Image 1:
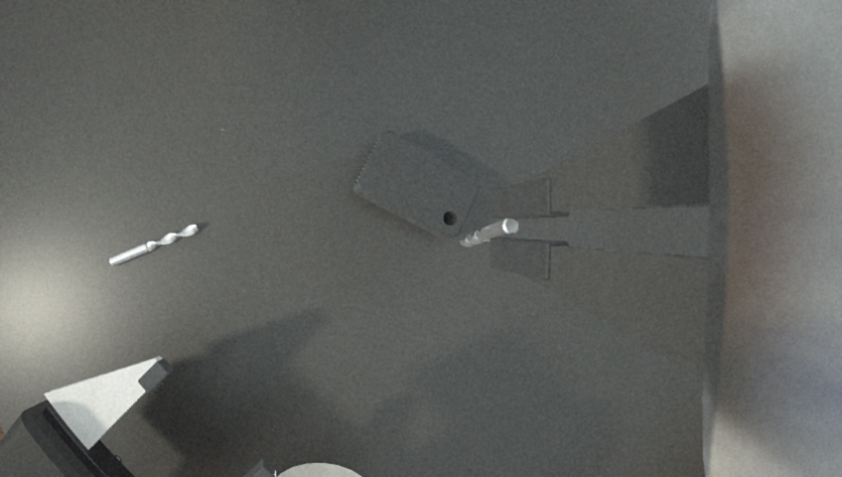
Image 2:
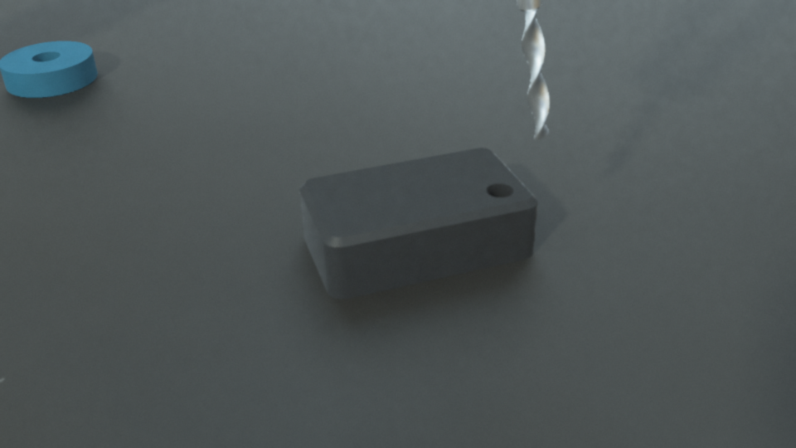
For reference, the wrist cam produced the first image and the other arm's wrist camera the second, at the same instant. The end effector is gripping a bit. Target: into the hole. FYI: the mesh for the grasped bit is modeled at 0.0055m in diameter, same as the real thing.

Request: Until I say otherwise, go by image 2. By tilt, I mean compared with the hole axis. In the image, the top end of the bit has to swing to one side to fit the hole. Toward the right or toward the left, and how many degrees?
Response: Toward the right, 9°

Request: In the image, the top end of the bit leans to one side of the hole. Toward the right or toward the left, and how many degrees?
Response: Toward the left, 9°

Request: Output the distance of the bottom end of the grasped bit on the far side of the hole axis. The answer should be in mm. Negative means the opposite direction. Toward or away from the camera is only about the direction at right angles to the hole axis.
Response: -6.7

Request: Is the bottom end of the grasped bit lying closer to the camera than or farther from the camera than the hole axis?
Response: Closer

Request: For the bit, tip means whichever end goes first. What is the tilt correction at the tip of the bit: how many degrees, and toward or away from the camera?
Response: 2° toward the camera

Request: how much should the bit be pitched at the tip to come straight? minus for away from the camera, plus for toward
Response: +2°

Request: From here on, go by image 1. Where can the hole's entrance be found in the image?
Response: (450, 218)

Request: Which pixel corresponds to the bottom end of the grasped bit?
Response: (465, 242)

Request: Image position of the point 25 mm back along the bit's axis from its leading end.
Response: (480, 236)

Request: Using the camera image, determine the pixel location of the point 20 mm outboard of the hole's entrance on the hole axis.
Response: (463, 216)

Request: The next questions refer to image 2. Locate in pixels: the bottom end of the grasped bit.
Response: (541, 135)

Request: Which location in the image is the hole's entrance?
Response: (499, 190)

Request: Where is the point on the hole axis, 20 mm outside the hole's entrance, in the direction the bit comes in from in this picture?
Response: (503, 124)

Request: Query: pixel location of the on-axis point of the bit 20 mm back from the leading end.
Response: (534, 60)

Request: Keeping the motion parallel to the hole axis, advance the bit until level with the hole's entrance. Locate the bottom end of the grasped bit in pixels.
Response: (535, 205)

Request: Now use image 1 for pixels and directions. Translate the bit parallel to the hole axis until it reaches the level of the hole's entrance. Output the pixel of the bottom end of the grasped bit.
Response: (450, 241)

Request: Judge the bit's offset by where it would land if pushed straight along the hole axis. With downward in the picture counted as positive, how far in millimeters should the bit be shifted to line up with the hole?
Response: -11.9 mm

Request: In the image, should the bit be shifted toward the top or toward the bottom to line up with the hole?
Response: Toward the top
